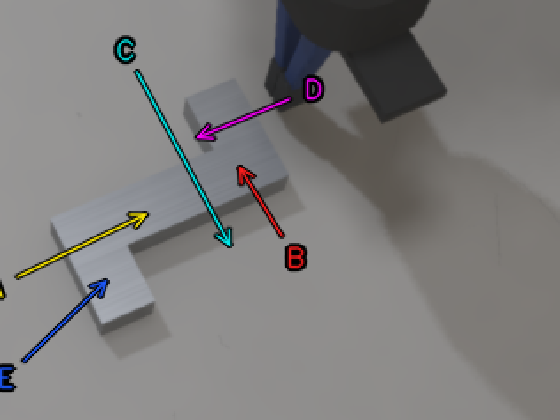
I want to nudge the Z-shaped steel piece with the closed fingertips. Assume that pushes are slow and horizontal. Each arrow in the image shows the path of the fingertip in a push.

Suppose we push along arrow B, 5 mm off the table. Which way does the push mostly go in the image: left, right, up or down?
up

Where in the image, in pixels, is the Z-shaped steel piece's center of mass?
(169, 203)

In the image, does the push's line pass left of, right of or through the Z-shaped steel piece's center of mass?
Right of it

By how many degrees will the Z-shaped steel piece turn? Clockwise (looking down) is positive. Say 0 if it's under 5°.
-19
